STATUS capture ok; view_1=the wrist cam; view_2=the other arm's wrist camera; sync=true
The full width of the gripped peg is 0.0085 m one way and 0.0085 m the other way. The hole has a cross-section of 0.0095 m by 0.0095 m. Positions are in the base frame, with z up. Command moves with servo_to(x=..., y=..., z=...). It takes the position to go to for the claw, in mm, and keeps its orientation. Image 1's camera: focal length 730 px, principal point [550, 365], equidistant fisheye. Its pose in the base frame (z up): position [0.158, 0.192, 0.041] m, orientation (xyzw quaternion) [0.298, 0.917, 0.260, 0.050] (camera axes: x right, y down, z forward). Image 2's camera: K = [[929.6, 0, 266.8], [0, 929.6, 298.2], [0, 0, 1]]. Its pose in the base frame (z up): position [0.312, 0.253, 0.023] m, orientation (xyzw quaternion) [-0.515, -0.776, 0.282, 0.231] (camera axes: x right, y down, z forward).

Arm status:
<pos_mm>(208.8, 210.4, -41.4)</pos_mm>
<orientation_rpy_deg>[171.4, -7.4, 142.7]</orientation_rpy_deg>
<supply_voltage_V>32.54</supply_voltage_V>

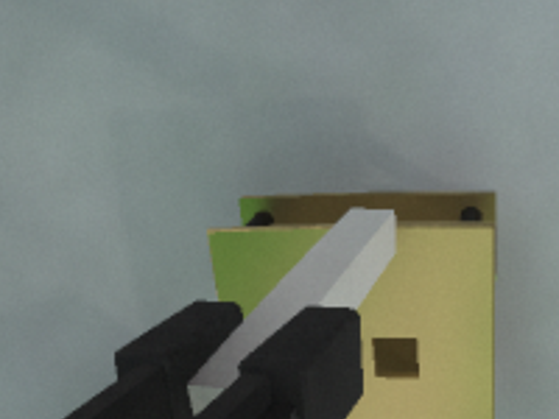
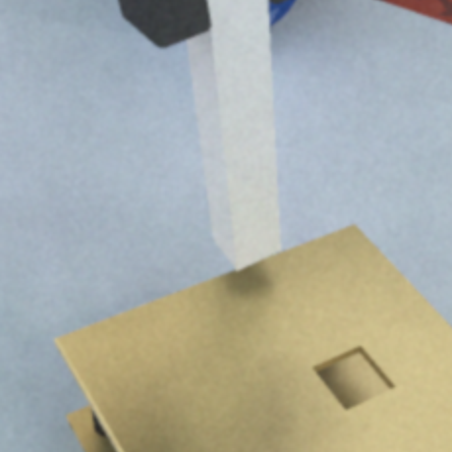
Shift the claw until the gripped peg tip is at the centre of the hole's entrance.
servo_to(x=225.3, y=235.5, z=-45.4)

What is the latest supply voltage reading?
32.54 V
